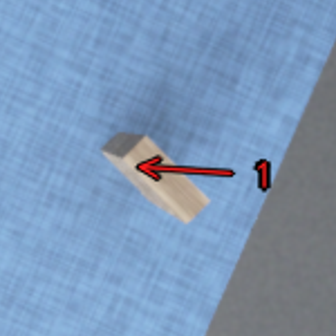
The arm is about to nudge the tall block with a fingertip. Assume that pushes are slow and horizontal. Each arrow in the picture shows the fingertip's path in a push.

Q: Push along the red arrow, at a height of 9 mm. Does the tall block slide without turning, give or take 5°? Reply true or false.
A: false
